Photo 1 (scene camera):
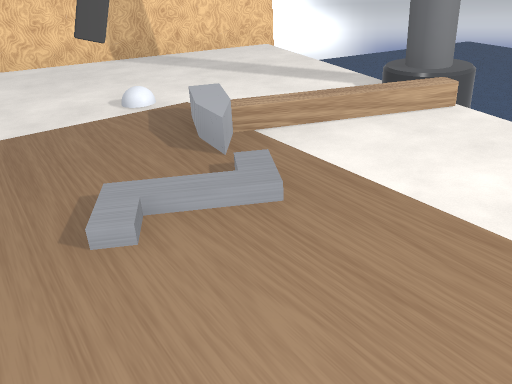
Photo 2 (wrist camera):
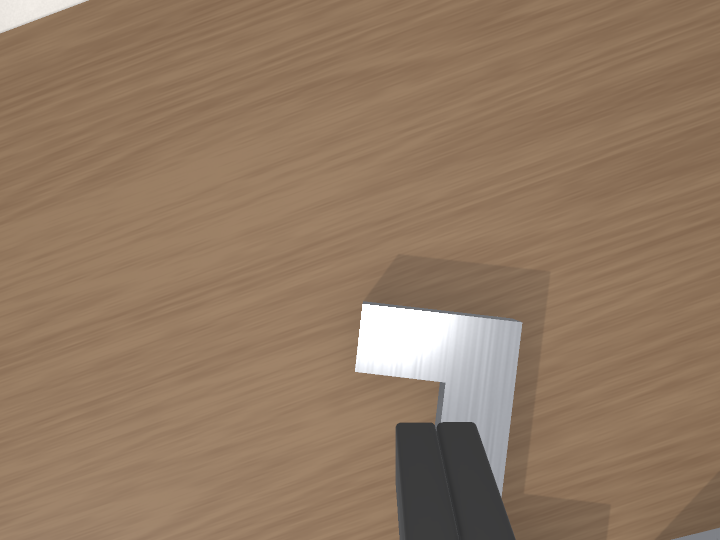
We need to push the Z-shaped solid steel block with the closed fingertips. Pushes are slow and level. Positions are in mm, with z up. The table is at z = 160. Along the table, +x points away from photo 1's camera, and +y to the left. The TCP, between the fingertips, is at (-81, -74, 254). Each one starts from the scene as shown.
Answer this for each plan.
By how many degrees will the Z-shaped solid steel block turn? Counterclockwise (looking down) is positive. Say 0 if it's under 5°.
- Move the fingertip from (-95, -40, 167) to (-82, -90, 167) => 16
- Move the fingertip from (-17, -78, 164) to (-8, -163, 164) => -25
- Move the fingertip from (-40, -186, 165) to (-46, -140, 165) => 0
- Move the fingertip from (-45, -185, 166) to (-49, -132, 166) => 0
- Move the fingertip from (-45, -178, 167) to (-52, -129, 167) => 0
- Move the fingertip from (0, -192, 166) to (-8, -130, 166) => 12
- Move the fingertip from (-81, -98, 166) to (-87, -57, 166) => -14
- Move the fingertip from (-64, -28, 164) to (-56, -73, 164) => 0
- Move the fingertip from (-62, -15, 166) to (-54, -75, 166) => 0
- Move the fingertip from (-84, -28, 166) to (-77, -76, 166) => 10
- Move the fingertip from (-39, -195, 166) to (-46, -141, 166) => 0
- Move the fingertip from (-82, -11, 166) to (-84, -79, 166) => 14
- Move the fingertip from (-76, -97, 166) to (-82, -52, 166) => -13
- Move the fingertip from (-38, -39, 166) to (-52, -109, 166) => 11
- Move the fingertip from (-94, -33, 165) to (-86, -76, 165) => 11
